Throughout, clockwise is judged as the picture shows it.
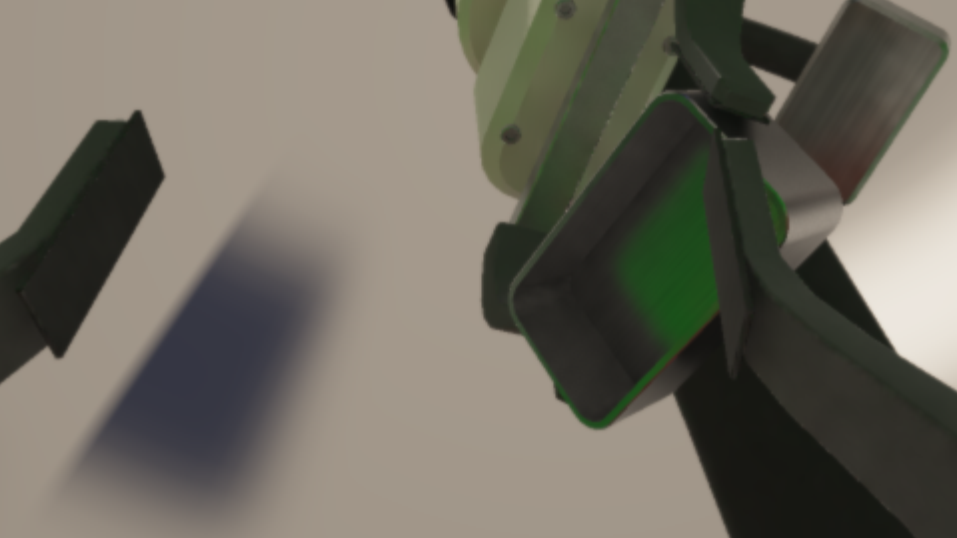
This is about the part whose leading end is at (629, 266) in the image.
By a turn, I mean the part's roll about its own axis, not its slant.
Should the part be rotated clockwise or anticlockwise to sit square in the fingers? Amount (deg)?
Anticlockwise, 12°
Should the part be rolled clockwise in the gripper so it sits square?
No
